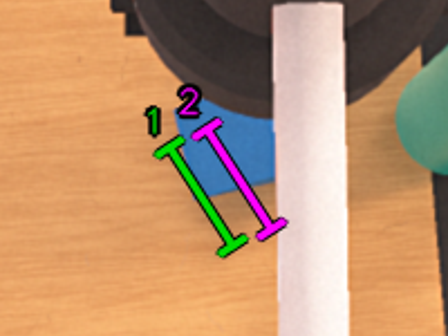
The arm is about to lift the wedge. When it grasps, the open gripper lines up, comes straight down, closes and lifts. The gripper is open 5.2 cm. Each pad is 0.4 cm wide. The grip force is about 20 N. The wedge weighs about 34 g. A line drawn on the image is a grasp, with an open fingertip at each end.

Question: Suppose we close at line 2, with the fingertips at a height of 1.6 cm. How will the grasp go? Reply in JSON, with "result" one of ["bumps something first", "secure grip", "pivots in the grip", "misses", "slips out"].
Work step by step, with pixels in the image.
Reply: Open fingertips: [207, 129] and [271, 229]
Way in: a finger hits the wedge at [209, 127].
Answer: {"result": "bumps something first"}
